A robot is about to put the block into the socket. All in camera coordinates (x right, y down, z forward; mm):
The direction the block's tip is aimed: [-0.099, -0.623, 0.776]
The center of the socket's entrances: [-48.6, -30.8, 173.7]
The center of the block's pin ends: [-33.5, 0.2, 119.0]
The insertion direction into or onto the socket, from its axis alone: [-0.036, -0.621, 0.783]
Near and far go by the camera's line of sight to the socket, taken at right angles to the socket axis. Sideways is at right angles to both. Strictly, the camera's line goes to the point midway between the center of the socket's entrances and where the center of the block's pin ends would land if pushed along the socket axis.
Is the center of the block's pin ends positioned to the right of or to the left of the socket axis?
right
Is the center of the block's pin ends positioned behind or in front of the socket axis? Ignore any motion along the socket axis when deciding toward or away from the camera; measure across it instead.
in front
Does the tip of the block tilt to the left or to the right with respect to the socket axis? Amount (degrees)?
left, 3°
